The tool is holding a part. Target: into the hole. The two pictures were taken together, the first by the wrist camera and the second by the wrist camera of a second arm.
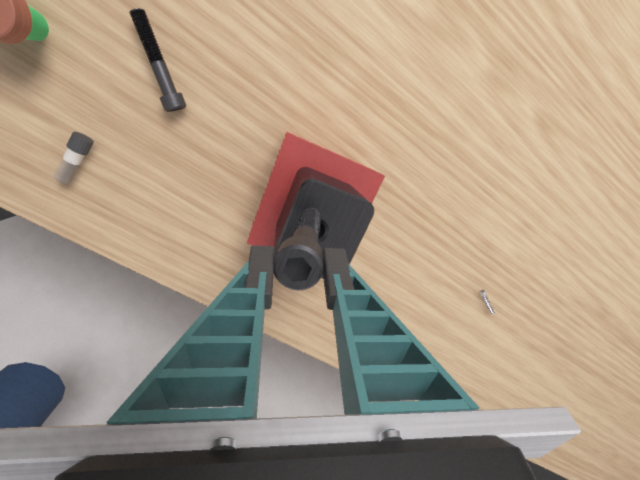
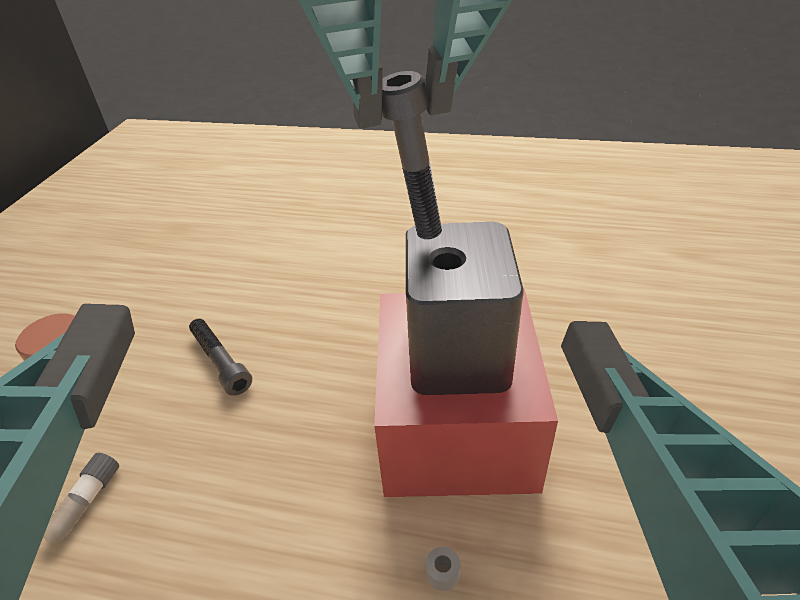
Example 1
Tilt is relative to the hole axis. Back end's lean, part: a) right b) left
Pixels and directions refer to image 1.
b
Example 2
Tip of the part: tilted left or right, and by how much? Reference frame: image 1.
Right by 8°
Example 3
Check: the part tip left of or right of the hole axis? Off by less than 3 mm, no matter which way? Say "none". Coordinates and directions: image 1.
none
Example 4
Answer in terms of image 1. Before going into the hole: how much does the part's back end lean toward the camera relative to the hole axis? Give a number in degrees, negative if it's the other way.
3
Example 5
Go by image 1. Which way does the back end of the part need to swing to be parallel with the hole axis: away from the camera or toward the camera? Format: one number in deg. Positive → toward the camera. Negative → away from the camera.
-3
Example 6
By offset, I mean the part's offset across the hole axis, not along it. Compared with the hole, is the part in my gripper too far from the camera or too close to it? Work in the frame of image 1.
It's too close to the camera.
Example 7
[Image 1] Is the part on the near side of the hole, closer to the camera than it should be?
Yes
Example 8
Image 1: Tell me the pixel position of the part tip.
x=311, y=217
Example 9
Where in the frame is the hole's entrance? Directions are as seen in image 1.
x=315, y=230
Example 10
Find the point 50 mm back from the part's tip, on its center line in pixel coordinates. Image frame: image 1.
x=302, y=248
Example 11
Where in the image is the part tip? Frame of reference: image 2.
x=429, y=231
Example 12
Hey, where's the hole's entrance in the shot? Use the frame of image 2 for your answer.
x=447, y=258
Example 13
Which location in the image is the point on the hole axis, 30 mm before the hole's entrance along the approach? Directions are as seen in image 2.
x=447, y=201
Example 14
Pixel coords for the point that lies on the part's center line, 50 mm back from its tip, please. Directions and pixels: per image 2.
x=409, y=132
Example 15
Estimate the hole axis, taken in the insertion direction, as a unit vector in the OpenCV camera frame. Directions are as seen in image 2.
[0.05, 0.75, 0.66]
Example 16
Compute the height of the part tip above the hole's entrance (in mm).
8.3 mm
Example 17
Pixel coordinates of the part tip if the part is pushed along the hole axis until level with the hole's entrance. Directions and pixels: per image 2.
x=429, y=246
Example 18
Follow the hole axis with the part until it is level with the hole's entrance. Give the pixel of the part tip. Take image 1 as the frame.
x=309, y=213
